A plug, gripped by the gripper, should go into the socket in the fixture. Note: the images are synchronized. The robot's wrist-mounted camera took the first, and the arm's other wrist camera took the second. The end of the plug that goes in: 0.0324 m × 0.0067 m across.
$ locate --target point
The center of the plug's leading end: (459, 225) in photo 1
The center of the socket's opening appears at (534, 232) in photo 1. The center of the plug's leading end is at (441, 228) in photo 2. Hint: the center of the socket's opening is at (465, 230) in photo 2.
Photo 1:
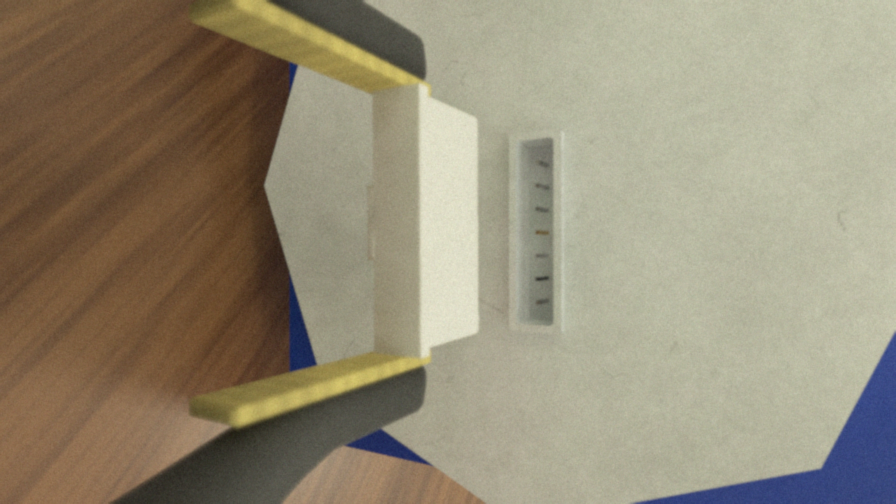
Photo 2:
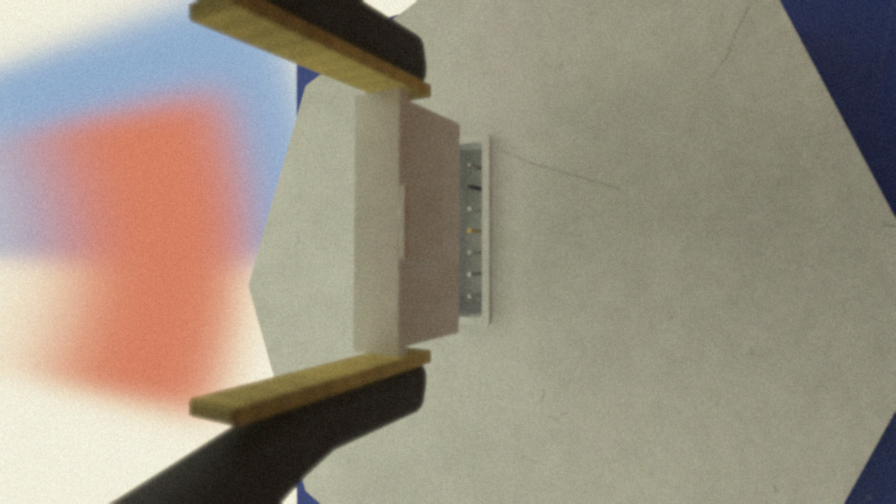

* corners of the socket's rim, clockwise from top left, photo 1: (515, 141), (553, 137), (553, 326), (515, 323)
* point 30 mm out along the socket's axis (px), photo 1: (448, 224)
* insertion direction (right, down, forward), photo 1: [0.49, 0.00, 0.87]
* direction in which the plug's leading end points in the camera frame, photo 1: [0.49, -0.01, 0.87]
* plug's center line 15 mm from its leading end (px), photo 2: (382, 222)
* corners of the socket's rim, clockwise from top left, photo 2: (449, 145), (482, 141), (482, 318), (449, 315)
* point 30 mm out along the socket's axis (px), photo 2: (363, 222)
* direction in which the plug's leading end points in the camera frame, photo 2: [0.49, 0.01, 0.87]
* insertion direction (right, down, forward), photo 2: [0.49, 0.00, 0.87]
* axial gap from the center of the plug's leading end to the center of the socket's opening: 17.7 mm
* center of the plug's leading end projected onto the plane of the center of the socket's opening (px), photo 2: (490, 232)
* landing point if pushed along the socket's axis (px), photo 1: (506, 230)
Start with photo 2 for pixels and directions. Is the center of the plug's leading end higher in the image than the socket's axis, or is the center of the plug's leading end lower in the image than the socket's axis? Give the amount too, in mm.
0.0 mm
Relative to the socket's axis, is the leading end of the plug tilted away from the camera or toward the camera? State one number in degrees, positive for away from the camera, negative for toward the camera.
0
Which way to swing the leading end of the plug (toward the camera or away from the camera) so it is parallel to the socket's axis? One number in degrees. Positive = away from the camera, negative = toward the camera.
0
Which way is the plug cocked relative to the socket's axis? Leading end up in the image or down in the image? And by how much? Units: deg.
down, 1°
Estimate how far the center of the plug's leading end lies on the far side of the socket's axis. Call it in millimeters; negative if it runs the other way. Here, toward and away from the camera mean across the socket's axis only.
-5.4
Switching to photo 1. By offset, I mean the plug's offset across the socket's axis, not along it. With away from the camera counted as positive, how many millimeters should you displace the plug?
-5.4 mm
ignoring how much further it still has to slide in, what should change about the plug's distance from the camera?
make it closer
